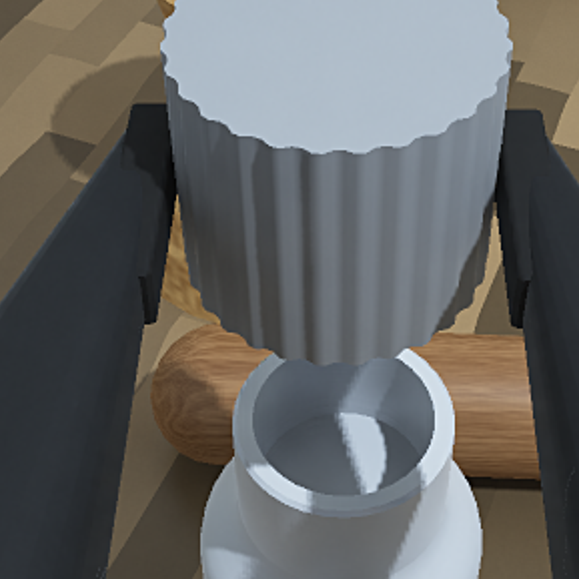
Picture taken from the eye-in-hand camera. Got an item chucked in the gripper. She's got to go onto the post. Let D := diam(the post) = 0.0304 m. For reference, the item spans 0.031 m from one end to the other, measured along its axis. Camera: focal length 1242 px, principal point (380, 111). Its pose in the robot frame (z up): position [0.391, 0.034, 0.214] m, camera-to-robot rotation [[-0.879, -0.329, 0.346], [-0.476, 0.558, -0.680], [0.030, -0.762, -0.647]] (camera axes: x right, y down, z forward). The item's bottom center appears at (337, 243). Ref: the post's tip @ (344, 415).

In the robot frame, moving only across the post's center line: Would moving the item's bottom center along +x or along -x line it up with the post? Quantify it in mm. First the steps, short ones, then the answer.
Move right ≈ 1.2 mm, along [-0.87, -0.49, 0.00]
Move to the far side ≈ 2.4 mm, along [0.49, -0.87, 0.00]
x: 1.2 × -0.87 + 2.4 × 0.49 = 0.1 mm
Answer: 0.1 mm +x
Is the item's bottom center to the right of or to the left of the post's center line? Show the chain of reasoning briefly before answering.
Bottom at (337, 243), post at (344, 415)
Gap along the axis ≈ 36.3 mm
Pushed straight on, it lands at (335, 430)
Its miss has a component of 8.6 px left
Scale that way ≈ 7.39 px/mm
Offset = 8.6 / 7.39 = 1.2 mm
Answer: Left
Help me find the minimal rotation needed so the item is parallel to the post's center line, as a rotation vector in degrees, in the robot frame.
[1, 0, 0]
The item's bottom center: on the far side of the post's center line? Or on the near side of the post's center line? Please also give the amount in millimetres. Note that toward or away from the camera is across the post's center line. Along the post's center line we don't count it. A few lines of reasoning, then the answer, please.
Bottom at (337, 243), post at (344, 415)
Gap along the axis ≈ 36.3 mm
Pushed straight on, it lands at (335, 430)
Its miss has a component of 15.1 px to the near side
Scale that way ≈ 6.19 px/mm
Offset = 15.1 / 6.19 = 2.4 mm
Answer: 2.4 mm to the near side
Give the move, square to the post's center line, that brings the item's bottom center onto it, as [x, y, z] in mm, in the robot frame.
[0.2, -2.7, 0.0]
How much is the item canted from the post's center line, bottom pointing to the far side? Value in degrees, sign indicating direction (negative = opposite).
+1
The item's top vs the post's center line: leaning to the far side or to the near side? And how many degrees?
1° to the near side
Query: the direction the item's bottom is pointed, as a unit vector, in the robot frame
[0.00, -0.02, -1.00]
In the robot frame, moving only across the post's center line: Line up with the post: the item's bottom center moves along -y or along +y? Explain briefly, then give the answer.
Move right ≈ 1.2 mm, along [-0.87, -0.49, 0.00]
Move to the far side ≈ 2.4 mm, along [0.49, -0.87, 0.00]
y: 1.2 × -0.49 + 2.4 × -0.87 = -2.7 mm
Answer: -y
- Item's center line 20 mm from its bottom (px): (337, 114)
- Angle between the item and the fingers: 88°
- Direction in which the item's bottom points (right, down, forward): [-0.02, 0.75, 0.66]
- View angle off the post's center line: 36°
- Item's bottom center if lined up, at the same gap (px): (347, 228)
